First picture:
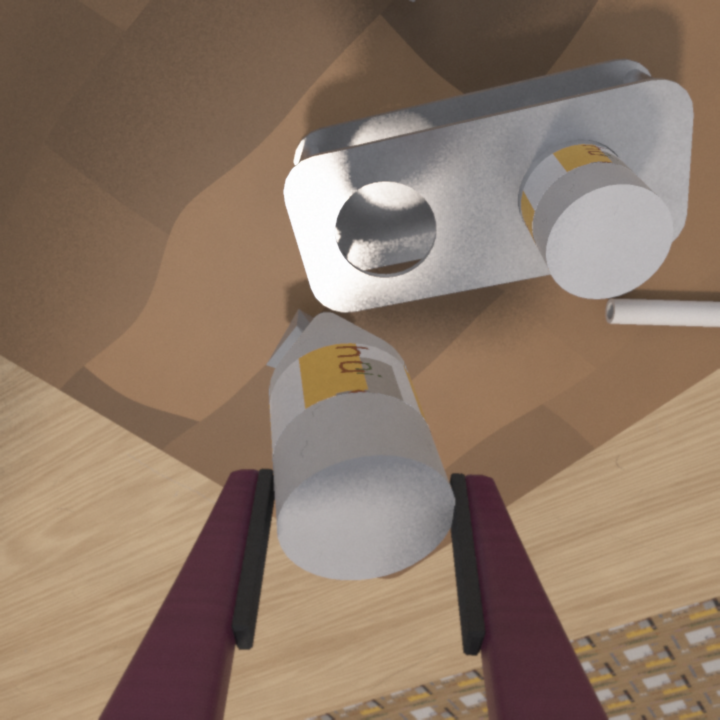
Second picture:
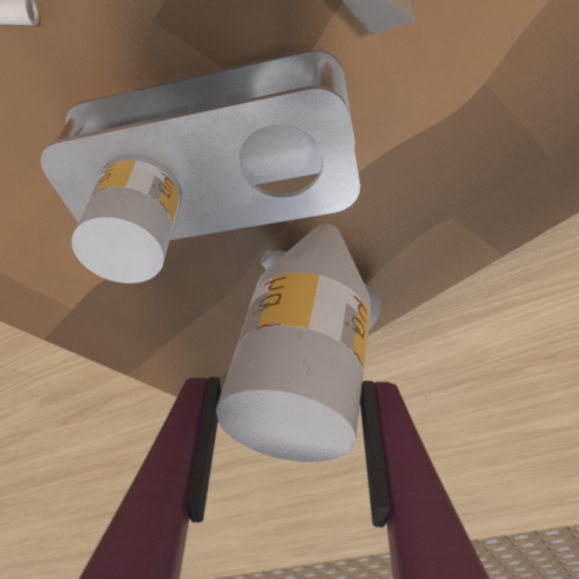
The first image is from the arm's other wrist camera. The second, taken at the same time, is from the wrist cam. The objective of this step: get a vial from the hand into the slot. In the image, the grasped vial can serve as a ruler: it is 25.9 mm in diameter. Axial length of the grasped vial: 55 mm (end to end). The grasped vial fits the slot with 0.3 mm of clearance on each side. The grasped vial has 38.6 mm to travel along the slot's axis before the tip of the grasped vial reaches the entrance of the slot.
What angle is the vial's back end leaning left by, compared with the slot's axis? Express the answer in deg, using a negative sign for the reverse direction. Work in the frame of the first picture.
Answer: -9.7
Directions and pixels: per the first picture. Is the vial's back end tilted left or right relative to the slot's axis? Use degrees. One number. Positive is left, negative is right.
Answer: -9.7
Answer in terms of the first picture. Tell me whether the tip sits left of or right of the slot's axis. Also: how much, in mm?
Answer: 12.9 mm left
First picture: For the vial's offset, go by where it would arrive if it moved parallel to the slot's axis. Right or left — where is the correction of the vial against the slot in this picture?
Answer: Right
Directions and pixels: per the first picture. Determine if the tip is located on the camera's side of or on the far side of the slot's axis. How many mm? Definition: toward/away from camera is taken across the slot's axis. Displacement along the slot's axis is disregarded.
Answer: 5.3 mm to the far side
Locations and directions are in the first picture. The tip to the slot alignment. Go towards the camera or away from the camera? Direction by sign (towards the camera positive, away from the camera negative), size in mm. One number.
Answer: 5.3
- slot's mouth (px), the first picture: (385, 232)
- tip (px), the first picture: (326, 325)
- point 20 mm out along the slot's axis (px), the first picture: (386, 266)
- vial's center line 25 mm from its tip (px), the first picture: (341, 396)
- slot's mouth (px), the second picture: (280, 163)
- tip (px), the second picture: (327, 233)
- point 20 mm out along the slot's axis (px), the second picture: (278, 202)
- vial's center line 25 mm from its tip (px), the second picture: (311, 306)
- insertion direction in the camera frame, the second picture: [0.02, -0.73, 0.68]
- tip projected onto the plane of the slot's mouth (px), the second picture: (323, 149)
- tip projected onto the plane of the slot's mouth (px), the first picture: (335, 249)
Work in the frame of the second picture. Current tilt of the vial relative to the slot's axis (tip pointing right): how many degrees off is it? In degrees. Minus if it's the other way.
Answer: 9.7
